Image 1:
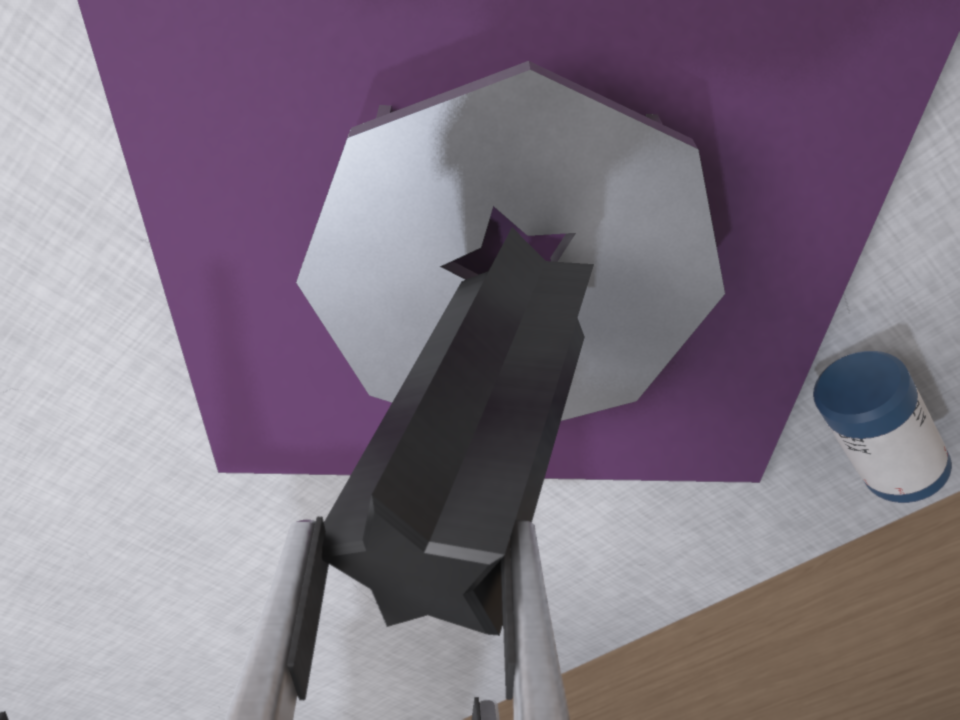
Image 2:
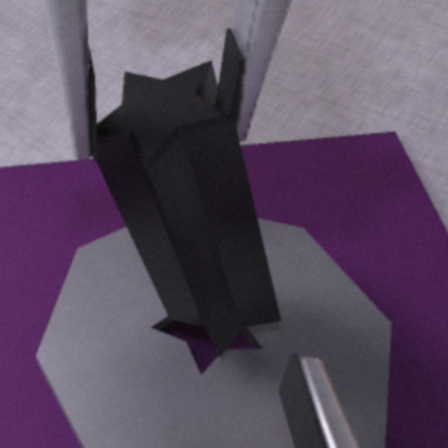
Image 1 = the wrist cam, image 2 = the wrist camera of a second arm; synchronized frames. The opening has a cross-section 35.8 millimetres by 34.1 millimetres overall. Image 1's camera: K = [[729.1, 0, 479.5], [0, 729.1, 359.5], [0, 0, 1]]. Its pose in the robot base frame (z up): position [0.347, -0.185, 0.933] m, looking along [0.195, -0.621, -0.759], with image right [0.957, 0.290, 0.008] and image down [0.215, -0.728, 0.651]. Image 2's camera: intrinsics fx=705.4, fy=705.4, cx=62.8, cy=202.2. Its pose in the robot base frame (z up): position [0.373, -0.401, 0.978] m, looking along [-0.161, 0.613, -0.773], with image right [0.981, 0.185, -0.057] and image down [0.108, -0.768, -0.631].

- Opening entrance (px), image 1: (512, 268)
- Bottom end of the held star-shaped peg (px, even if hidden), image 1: (532, 289)
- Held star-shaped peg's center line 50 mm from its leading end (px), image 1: (477, 421)
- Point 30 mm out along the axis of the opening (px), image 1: (517, 342)
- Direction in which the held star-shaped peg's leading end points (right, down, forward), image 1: [0.27, -0.59, 0.76]
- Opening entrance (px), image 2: (208, 322)
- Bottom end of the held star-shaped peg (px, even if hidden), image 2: (225, 306)
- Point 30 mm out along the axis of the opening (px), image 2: (218, 270)
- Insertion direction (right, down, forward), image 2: [0.06, 0.63, 0.77]
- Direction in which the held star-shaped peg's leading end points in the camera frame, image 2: [0.34, 0.61, 0.72]
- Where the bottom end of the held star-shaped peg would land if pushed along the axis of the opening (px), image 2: (222, 321)
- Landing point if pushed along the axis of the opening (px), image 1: (529, 269)
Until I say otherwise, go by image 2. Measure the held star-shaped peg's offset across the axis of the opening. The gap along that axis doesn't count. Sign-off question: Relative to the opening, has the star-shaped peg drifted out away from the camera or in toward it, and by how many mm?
Out away from the camera, 1.7 mm
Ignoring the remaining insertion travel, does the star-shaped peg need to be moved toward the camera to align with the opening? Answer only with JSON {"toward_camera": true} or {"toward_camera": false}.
{"toward_camera": true}
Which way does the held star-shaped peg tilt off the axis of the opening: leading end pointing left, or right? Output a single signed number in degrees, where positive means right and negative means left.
16
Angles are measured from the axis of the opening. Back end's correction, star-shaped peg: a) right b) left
a
